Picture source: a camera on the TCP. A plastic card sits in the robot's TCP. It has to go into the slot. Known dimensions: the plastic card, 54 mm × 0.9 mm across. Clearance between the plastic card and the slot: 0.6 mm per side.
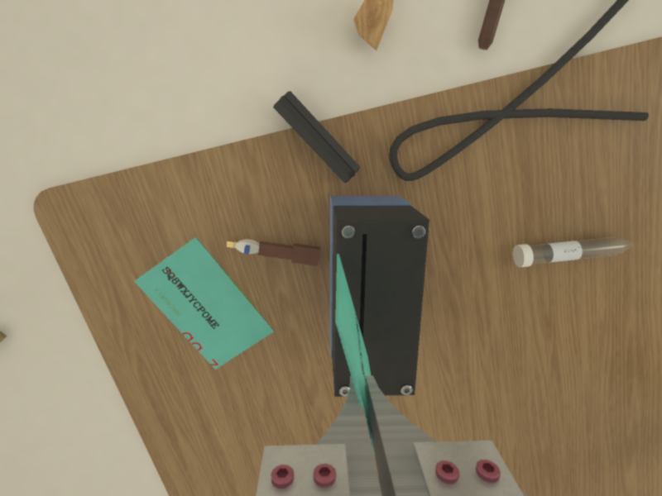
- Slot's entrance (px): [362, 288]
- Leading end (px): [352, 306]
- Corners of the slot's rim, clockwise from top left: [362, 234], [366, 234], [363, 337], [359, 337]
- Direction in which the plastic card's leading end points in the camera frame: [0.02, -0.18, 0.98]
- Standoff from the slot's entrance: 6 mm
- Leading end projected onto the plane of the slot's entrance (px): [351, 301]
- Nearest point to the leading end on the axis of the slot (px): [364, 292]

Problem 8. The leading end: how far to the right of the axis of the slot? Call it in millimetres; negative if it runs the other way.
-7

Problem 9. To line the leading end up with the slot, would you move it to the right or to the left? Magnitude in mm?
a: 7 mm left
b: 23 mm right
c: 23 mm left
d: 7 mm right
d

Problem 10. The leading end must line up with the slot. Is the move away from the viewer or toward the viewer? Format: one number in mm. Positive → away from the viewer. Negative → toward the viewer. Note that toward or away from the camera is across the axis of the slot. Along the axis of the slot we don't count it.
-6

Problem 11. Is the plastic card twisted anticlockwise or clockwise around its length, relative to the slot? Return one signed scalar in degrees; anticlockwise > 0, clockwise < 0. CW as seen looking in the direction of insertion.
16.0

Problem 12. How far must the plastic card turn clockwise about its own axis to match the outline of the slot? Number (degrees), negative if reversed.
16.0

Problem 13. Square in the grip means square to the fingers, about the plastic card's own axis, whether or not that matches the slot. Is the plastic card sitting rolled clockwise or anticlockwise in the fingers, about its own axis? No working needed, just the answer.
Anticlockwise

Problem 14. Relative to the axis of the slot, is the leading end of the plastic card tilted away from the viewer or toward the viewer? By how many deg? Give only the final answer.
Away, 7.0°

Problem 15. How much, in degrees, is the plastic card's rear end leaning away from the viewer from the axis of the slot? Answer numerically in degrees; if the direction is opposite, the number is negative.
-7.0

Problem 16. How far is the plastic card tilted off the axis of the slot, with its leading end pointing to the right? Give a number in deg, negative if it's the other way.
1.5

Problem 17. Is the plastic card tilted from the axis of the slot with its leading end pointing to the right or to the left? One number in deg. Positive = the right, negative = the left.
1.5
